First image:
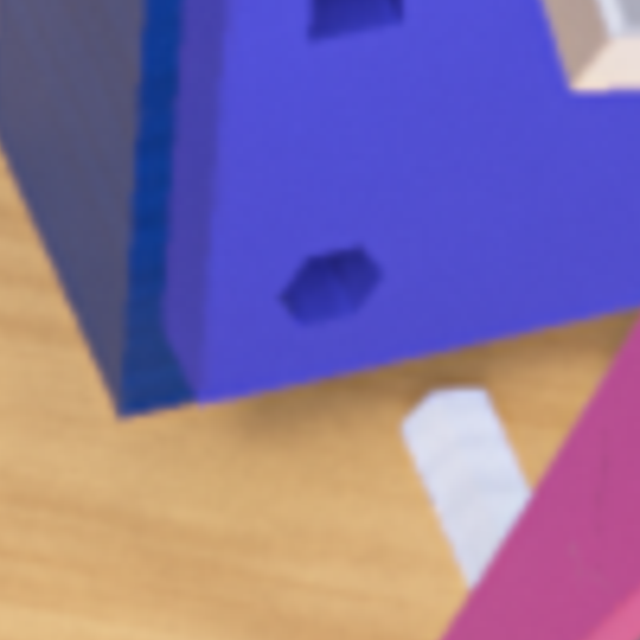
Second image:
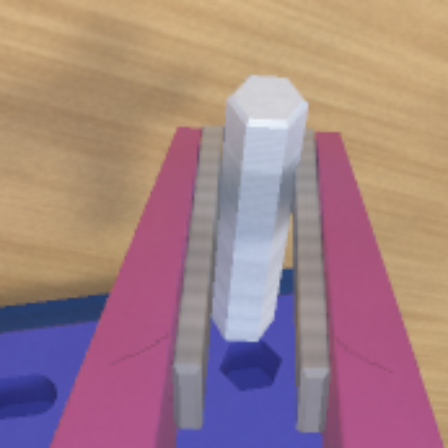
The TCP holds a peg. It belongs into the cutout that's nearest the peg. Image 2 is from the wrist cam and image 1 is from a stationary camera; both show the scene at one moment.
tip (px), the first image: [445, 417]
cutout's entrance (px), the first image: [331, 286]
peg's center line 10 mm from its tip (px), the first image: [492, 526]
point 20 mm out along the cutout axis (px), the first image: [431, 490]
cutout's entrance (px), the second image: [250, 364]
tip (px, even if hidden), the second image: [241, 319]
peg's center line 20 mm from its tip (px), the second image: [254, 209]
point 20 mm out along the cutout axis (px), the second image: [256, 278]
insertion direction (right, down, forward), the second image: [-0.04, 0.66, 0.75]
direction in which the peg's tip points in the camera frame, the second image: [-0.08, 0.67, 0.73]
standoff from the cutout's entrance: 0.017 m
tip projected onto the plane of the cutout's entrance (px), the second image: [238, 387]
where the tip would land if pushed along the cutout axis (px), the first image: [362, 251]
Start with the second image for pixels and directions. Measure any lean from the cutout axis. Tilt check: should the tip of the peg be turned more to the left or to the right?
right
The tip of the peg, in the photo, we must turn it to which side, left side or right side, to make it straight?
right
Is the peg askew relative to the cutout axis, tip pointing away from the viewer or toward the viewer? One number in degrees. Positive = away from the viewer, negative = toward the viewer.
-1
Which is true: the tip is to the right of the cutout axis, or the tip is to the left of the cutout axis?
left
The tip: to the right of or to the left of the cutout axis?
left
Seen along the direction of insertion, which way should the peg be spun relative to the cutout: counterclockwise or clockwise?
It should be spun counterclockwise.
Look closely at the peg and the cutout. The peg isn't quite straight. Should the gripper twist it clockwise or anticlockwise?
anticlockwise
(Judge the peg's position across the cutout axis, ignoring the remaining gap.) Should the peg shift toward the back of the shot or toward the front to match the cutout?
Toward the back
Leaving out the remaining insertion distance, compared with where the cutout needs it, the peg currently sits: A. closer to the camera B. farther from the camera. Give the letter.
A
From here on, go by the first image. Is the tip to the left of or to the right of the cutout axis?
right
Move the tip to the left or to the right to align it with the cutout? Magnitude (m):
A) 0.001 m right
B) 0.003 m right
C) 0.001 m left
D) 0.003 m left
D
